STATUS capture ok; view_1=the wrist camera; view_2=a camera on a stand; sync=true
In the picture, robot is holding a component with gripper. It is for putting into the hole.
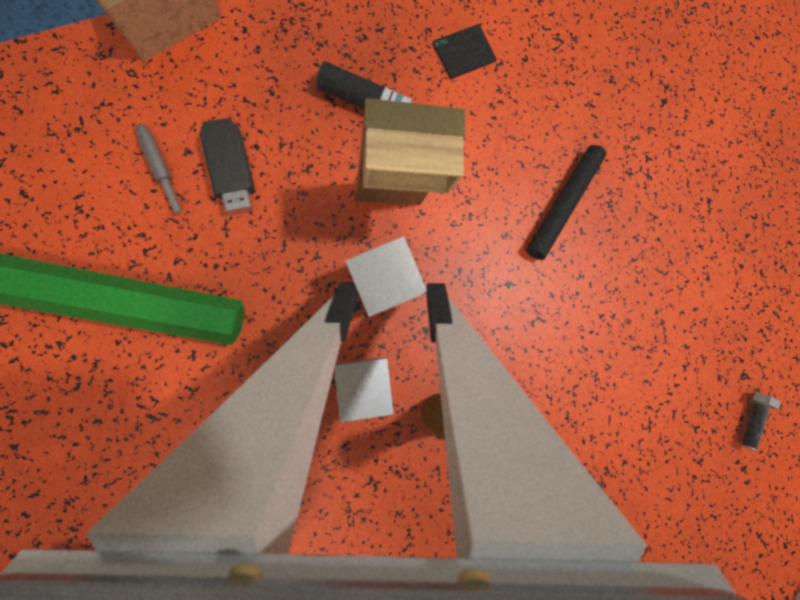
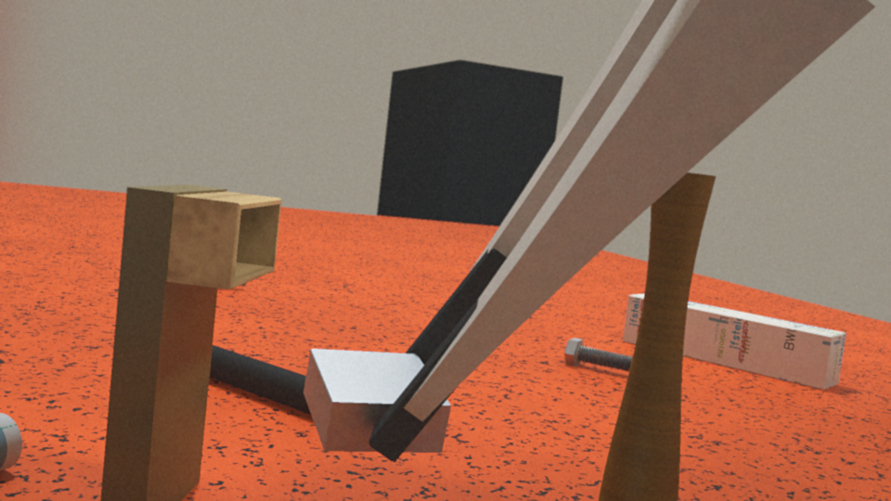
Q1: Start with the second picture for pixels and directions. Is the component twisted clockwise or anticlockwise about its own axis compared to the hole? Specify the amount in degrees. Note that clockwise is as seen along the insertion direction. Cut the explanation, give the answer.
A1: Anticlockwise, 10°
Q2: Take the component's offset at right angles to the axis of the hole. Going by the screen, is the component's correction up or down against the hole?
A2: The correction is up on the screen.
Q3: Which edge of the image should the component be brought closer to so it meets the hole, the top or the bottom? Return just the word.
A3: top
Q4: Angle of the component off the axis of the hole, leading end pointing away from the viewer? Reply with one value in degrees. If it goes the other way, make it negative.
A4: -24
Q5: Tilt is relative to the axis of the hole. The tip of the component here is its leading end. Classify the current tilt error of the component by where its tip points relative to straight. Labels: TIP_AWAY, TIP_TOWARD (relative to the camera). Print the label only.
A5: TIP_TOWARD
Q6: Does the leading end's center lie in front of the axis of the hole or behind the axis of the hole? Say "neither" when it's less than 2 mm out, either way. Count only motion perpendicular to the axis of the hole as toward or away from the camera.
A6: In front
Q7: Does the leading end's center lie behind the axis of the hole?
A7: No
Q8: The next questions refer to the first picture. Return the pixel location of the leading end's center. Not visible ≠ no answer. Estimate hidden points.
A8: (375, 249)
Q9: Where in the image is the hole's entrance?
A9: (410, 182)
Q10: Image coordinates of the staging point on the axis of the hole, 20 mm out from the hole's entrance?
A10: (410, 234)
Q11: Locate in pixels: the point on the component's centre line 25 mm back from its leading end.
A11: (396, 300)
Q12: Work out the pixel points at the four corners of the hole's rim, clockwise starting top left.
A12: (369, 169), (458, 176), (446, 192), (366, 187)
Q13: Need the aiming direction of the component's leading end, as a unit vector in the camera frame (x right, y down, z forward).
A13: [-0.39, -0.92, 0.00]
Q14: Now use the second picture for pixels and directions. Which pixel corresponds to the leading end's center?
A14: (316, 397)
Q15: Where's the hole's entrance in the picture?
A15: (258, 240)
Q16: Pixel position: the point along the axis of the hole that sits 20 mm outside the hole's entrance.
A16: (342, 250)
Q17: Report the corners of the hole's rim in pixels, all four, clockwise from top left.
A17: (241, 209), (280, 203), (273, 267), (234, 282)
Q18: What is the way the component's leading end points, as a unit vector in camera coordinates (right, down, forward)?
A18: [-0.94, -0.09, -0.33]
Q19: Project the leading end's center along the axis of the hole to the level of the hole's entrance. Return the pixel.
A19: (232, 385)
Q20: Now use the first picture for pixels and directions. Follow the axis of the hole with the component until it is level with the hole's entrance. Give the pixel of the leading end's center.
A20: (376, 207)
